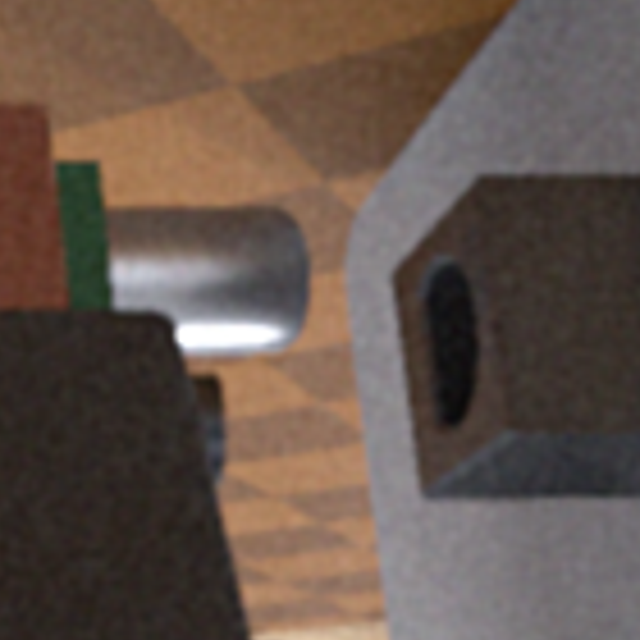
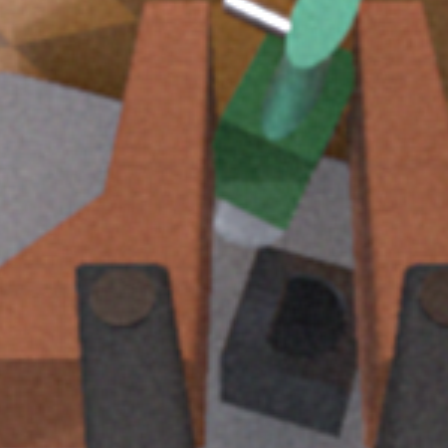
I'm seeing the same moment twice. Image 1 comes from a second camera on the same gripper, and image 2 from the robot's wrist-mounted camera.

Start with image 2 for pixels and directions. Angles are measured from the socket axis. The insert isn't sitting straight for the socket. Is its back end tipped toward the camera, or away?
Toward
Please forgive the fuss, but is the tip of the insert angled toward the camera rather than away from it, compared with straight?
No
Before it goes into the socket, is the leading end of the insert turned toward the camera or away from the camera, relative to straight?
away
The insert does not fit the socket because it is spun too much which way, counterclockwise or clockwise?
clockwise
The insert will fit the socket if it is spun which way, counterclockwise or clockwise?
counterclockwise
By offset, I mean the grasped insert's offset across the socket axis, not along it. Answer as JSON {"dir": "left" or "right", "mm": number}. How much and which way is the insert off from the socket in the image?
{"dir": "left", "mm": 7.0}
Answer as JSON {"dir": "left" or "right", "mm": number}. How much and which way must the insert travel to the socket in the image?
{"dir": "right", "mm": 7.0}
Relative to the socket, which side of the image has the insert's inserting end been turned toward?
Left
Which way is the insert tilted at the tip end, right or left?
Left
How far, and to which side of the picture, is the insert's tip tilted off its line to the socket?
8° to the left
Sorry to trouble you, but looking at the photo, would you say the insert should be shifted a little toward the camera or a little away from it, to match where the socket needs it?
toward
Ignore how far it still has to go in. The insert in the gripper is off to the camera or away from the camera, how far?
Away from the camera, 9.2 mm.
